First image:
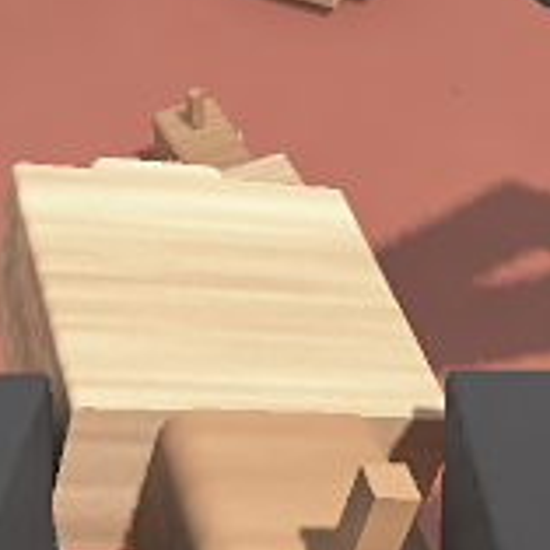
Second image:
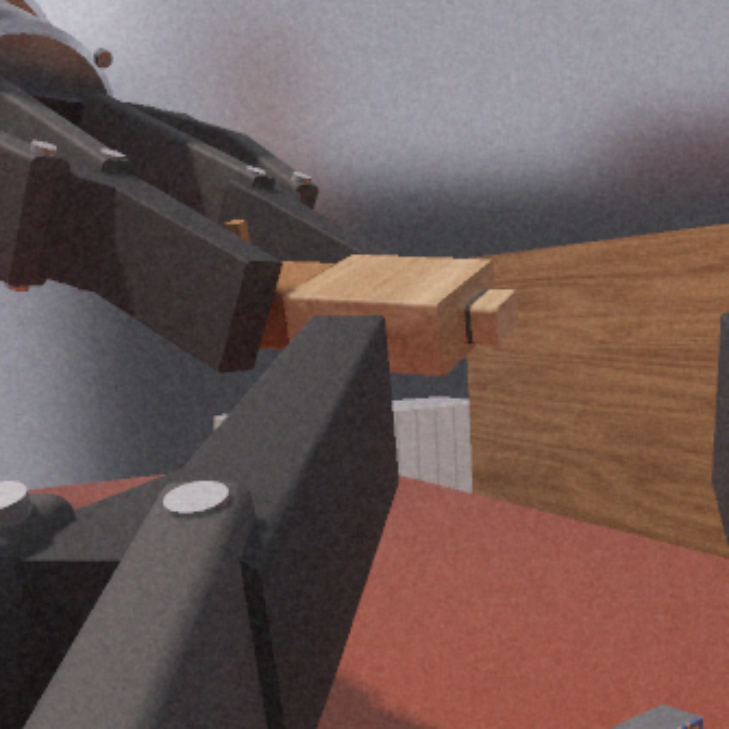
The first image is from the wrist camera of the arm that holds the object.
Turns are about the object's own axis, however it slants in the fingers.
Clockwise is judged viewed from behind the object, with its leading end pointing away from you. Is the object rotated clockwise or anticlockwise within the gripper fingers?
Clockwise
